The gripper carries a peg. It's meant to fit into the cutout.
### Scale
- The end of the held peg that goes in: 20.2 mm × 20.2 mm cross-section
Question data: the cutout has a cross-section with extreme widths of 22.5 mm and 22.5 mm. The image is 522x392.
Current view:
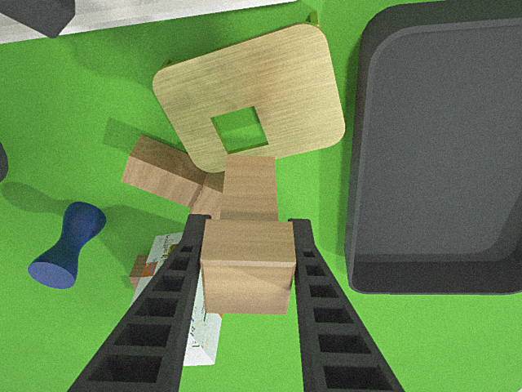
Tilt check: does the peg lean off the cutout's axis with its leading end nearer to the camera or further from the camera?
Further

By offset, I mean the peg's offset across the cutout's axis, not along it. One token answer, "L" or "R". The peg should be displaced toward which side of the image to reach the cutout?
L

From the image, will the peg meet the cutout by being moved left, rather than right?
Yes

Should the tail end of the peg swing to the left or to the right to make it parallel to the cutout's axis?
Left

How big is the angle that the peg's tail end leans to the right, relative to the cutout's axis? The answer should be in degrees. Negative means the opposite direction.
4

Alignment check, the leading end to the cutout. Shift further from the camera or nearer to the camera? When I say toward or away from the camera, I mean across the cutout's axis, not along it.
Nearer

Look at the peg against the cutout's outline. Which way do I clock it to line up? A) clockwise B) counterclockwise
B

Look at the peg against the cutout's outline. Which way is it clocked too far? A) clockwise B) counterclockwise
A

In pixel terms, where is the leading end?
(250, 174)

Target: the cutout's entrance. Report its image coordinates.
(240, 131)

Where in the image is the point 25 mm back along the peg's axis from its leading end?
(249, 214)

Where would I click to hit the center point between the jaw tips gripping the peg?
(249, 224)

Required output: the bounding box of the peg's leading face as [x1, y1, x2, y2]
[226, 154, 274, 192]

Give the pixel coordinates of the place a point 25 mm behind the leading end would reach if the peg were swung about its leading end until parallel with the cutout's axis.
(244, 214)

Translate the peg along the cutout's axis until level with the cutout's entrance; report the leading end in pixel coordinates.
(255, 139)

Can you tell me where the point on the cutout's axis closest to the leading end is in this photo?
(232, 166)
